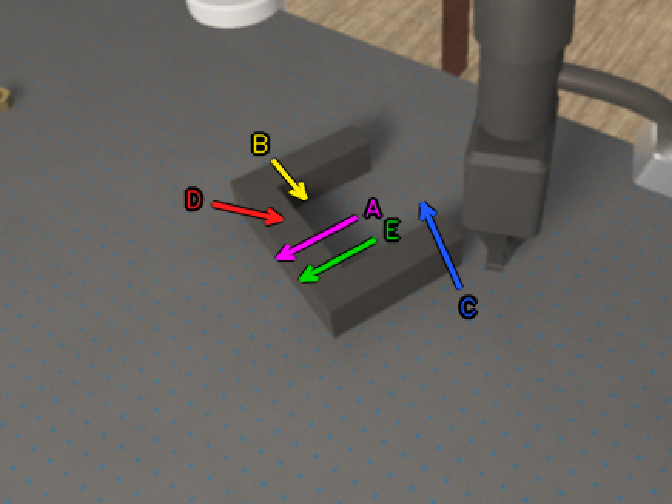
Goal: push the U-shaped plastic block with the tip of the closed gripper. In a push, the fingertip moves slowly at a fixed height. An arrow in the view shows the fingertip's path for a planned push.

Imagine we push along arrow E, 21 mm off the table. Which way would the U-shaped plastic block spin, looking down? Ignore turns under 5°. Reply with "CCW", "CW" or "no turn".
CW

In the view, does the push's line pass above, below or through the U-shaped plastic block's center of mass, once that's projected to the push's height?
Below it

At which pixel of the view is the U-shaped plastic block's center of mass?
(329, 230)

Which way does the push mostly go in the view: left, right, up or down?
left

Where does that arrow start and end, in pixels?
From (373, 240) to (302, 278)
